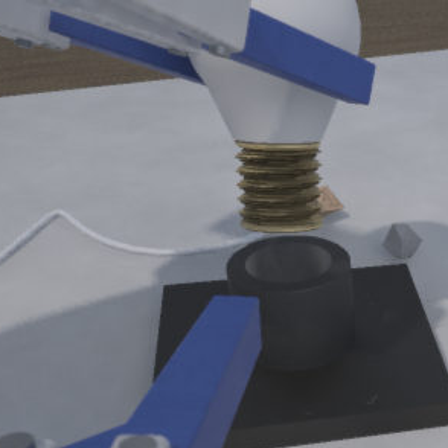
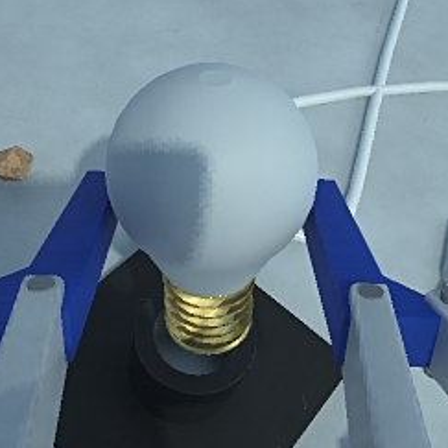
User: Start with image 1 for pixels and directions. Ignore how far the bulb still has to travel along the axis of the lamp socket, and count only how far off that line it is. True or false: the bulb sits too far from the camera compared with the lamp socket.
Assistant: False
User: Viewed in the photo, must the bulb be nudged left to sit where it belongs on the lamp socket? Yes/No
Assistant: No
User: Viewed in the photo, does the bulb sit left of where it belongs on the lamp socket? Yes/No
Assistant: Yes
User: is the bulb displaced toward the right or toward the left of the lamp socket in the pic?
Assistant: toward the left
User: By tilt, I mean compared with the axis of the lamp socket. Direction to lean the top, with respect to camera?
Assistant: Toward the camera.
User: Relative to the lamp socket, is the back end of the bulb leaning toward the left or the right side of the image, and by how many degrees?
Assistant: Toward the right side, 4 degrees
